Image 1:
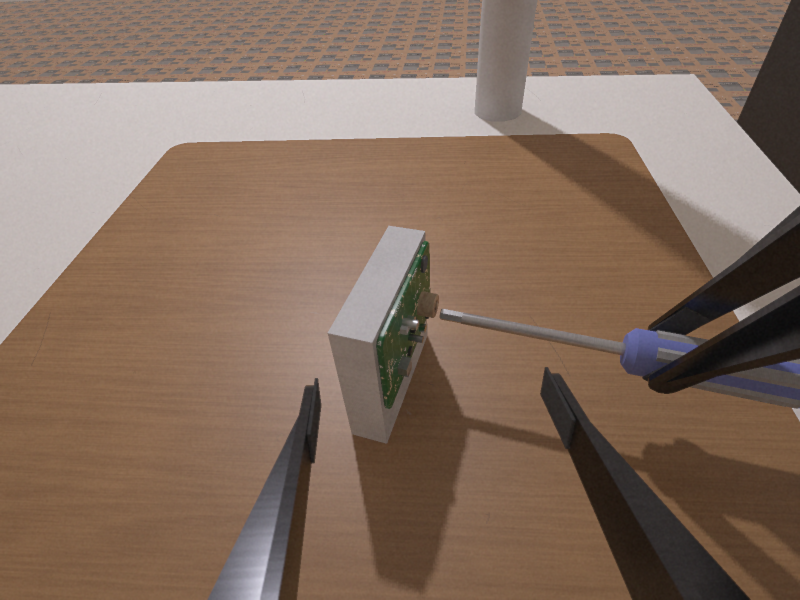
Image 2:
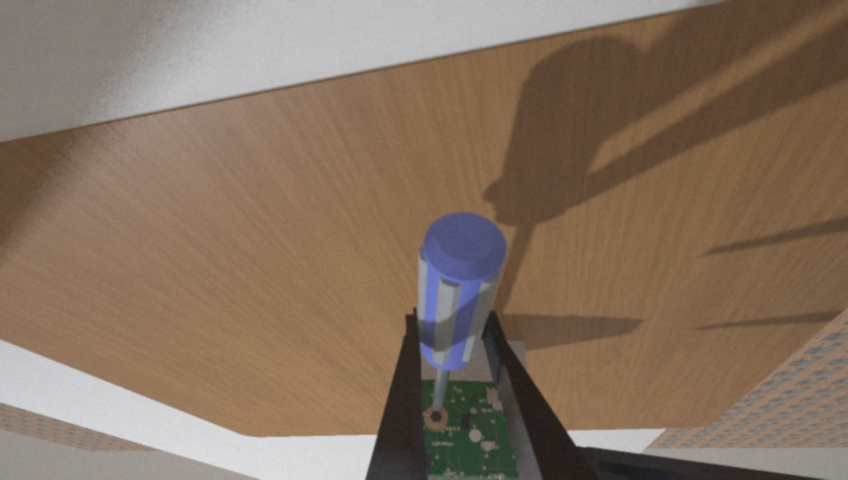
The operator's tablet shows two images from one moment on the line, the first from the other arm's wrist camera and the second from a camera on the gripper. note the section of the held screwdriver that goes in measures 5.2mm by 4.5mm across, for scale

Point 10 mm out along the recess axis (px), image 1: (458, 310)
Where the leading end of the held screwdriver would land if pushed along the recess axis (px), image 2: (437, 407)
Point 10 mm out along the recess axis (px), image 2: (437, 411)
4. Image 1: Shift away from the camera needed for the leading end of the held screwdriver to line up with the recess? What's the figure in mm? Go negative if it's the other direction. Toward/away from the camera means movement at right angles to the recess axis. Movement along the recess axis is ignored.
-2
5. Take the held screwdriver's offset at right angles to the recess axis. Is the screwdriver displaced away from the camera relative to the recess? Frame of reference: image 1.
Yes
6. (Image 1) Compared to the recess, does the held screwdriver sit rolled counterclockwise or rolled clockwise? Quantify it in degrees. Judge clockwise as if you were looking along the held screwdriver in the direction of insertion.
1.8° counterclockwise
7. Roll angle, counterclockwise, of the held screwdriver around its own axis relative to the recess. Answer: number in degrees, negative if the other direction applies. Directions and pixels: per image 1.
1.8
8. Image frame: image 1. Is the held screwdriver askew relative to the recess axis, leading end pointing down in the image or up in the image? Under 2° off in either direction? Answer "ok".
ok
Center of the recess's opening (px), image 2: (436, 416)
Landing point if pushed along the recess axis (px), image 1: (435, 313)
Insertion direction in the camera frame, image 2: [-0.01, 0.56, 0.83]
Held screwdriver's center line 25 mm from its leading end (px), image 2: (440, 391)
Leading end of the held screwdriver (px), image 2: (437, 406)
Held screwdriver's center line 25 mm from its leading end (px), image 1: (496, 324)
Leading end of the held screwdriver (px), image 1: (440, 313)
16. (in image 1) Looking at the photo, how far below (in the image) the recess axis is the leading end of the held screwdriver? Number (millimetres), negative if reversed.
3
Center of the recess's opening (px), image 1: (436, 306)
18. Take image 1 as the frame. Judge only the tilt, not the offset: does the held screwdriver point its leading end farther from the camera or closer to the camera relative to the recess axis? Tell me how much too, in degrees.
0.4° closer
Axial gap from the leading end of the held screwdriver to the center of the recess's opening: 2 mm
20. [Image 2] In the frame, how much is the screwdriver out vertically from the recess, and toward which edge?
4 mm, toward the top edge
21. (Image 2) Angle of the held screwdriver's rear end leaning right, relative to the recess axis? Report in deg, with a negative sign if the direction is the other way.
-0.2
